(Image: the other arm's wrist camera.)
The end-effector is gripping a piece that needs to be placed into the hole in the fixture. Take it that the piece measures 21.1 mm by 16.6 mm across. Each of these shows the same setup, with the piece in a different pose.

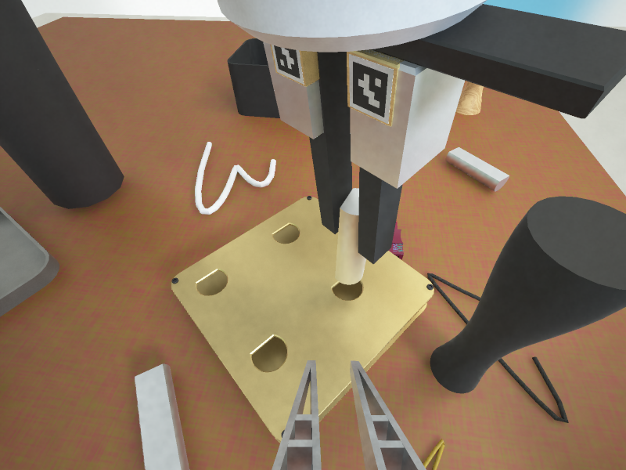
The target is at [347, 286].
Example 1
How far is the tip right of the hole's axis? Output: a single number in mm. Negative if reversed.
-0.7
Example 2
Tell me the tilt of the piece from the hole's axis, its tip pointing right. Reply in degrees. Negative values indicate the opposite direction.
0
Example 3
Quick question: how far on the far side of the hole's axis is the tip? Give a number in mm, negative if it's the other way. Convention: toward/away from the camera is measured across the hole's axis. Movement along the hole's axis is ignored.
-1.9
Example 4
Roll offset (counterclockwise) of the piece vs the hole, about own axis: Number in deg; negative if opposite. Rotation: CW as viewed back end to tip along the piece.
20
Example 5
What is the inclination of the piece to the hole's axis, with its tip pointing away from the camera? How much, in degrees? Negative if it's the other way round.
0
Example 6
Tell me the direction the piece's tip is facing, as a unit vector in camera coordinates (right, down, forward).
[0.01, 0.65, 0.76]

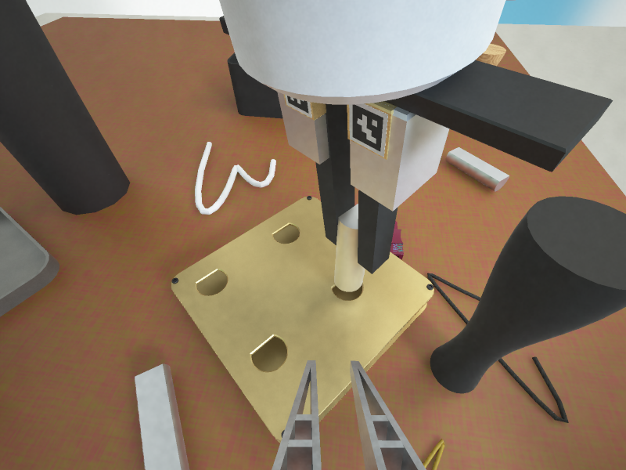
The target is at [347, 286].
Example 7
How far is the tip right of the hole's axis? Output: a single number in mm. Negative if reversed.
0.0
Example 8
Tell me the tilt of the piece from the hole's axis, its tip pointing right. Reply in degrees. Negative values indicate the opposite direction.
0
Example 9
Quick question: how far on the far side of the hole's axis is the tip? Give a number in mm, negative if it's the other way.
0.0
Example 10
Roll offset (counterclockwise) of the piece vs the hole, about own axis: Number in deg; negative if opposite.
0
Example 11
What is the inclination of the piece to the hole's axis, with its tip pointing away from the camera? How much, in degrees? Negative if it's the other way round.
0
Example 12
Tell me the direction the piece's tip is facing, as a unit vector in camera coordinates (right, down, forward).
[0.01, 0.65, 0.76]

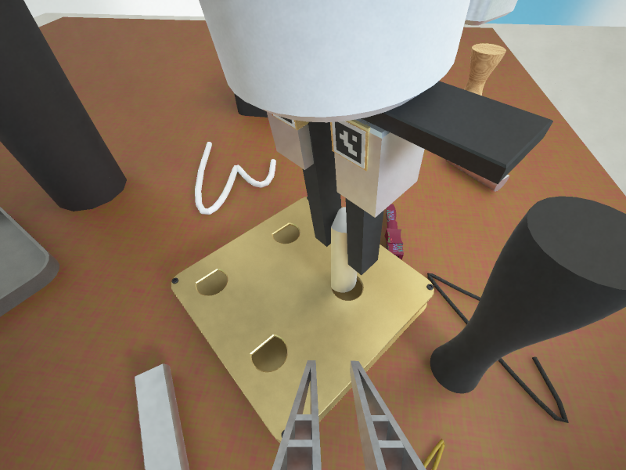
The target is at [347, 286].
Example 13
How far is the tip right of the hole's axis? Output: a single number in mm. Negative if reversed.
-4.3
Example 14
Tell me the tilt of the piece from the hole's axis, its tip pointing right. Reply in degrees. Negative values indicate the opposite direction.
2
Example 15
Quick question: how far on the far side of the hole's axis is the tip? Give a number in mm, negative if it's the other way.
3.2
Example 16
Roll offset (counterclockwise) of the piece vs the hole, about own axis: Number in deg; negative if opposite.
27
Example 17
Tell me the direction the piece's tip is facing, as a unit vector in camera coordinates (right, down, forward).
[0.04, 0.65, 0.76]

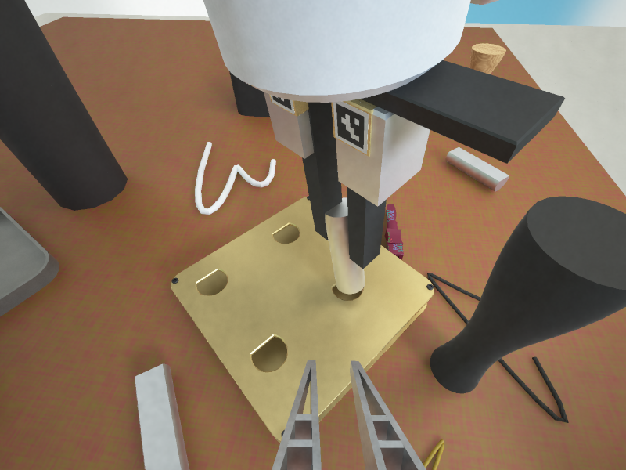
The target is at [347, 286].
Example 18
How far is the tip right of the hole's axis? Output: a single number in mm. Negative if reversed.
2.0
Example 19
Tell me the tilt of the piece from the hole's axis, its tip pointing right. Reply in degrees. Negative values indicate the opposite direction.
11
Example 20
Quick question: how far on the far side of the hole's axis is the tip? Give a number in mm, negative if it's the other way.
-2.0
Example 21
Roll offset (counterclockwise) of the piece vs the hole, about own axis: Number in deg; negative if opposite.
0
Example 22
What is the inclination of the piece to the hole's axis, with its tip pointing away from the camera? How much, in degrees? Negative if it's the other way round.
-9
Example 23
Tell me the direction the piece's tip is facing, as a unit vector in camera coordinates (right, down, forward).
[0.17, 0.77, 0.62]

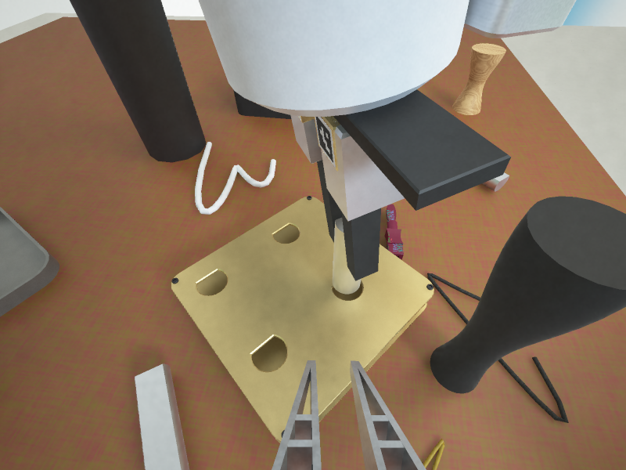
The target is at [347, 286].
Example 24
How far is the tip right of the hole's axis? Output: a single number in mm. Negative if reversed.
-1.2
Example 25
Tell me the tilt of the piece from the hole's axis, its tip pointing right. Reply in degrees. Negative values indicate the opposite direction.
0
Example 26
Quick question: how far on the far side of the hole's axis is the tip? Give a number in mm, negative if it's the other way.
1.9
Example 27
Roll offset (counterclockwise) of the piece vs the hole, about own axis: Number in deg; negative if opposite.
-14
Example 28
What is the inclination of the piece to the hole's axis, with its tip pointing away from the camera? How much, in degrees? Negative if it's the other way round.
1
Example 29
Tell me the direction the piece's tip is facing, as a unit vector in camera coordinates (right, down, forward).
[0.02, 0.64, 0.77]

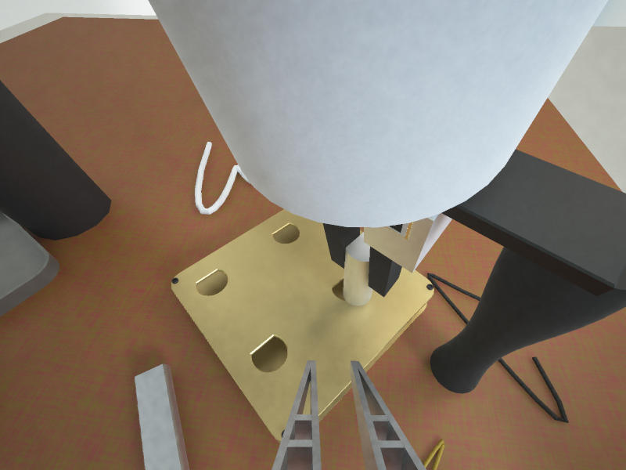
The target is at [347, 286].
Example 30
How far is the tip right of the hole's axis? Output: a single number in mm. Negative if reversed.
7.8
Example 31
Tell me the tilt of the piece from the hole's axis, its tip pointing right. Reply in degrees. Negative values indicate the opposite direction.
1
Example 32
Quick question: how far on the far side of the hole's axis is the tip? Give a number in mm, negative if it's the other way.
-5.0
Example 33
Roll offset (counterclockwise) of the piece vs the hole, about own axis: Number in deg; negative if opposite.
0
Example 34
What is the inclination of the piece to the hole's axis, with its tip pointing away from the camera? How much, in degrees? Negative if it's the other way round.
8
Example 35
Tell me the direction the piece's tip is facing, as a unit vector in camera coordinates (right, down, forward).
[0.06, 0.54, 0.84]

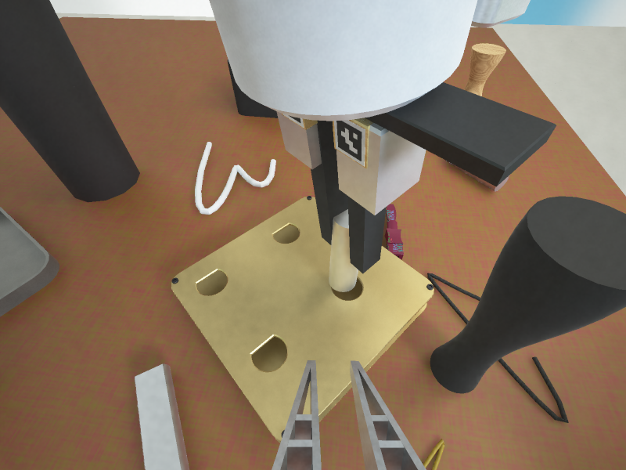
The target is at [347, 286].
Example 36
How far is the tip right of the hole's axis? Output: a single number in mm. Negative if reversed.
-4.2
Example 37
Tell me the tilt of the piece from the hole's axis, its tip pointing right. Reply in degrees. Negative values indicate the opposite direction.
-1
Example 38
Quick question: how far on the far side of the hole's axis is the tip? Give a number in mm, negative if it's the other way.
3.6
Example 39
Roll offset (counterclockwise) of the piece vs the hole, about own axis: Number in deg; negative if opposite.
-3
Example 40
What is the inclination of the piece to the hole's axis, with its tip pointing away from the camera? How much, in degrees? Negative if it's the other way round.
-3
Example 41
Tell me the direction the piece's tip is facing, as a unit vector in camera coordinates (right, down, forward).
[-0.01, 0.68, 0.73]

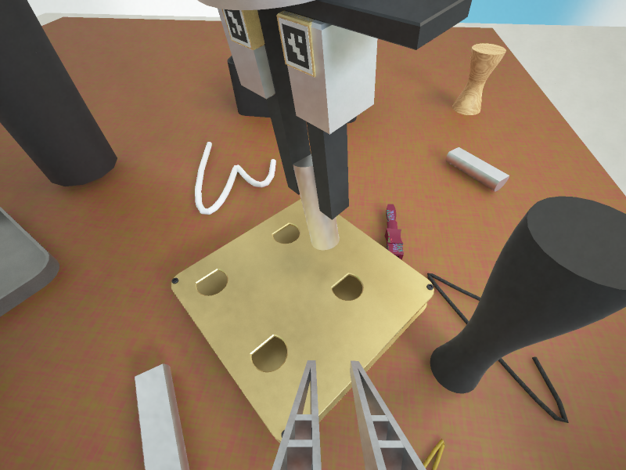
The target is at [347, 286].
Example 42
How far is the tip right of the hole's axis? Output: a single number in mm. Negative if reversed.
-18.9
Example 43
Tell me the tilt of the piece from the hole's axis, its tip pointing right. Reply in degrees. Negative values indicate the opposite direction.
10
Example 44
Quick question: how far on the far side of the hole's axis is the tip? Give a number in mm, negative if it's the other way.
23.6
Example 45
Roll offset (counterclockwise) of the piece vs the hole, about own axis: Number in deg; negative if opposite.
-19
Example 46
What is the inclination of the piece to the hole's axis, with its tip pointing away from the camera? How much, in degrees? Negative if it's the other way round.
-9
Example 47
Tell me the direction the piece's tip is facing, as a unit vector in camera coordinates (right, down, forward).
[0.18, 0.76, 0.62]
